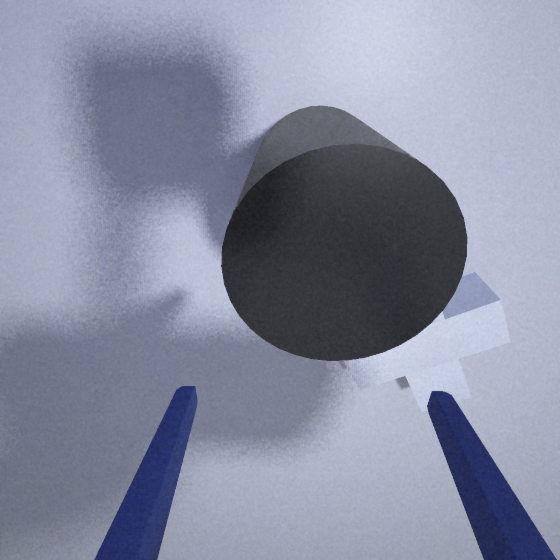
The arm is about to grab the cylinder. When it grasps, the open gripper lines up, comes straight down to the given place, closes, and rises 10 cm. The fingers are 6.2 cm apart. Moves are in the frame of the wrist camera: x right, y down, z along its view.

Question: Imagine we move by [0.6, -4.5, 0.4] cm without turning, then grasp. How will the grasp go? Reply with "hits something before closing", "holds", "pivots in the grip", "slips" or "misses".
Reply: holds

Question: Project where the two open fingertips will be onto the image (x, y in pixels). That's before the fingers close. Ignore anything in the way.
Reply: [221, 229] and [444, 232]

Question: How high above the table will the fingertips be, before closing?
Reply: 6.4 cm

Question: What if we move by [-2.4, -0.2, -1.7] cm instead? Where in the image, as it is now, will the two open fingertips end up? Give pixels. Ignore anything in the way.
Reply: [69, 411] and [352, 417]

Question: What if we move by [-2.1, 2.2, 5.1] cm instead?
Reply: [173, 407] and [324, 410]
